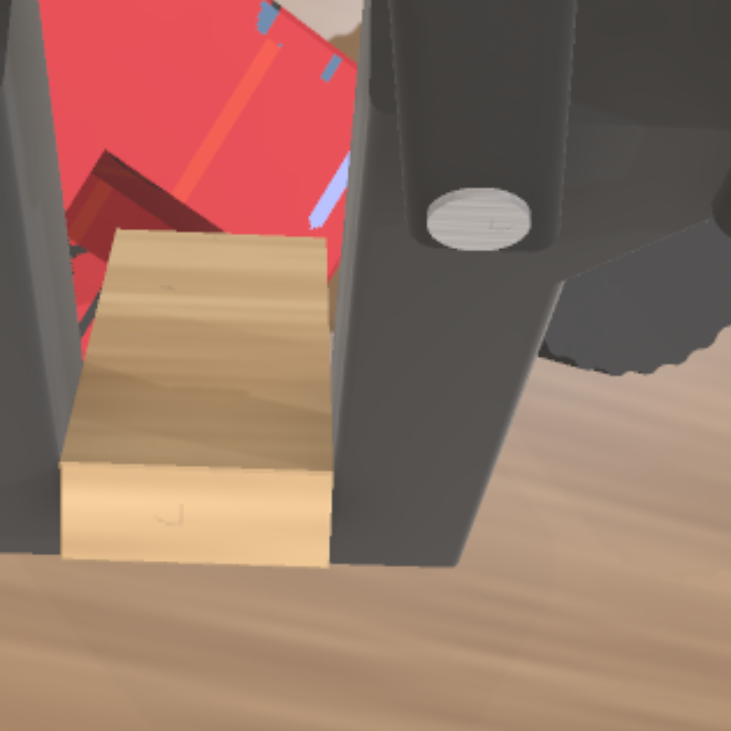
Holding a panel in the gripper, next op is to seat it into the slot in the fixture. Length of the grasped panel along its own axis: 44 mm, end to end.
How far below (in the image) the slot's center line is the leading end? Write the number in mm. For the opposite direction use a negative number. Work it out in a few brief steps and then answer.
Leading end at (220, 272), slot at (164, 245)
Gap along the axis ≈ 13.3 mm
Pushed straight in, it lands at (159, 254)
Its miss has a component of 9.6 px down in the image
Scale that way ≈ 12.49 px/mm
Offset = 9.6 / 12.49 = 0.8 mm
Final answer: 0.8
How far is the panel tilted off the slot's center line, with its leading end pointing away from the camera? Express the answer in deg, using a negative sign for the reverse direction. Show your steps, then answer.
Leading end at (220, 272)
30 mm back along its center line: (205, 426)
If it were straight, that would be at (394, 322)
The difference has a component of 133.7 px toward the camera
At about 14.34 px/mm, that's 133.7 / 14.34 = 9.3 mm
Its tail end leans asin(9.3 / 30) = 18° that way, so its leading end points away from the camera
Final answer: 18
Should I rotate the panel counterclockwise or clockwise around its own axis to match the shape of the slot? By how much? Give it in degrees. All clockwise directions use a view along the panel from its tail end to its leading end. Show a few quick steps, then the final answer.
Across its leading end, its midline runs from (116, 267) to (324, 276)
Matched to the slot, that would run from (135, 211) to (303, 330)
So it's rolled about 35° counterclockwise
Final answer: clockwise, 35°
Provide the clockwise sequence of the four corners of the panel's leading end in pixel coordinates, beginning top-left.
(116, 228), (326, 237), (322, 315), (115, 306)
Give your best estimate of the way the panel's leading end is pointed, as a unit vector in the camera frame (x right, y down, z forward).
[-0.05, -0.40, 0.92]
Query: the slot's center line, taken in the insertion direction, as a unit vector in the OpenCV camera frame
[-0.44, -0.17, 0.88]
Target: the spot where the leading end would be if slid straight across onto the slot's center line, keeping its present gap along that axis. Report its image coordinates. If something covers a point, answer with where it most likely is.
(225, 262)
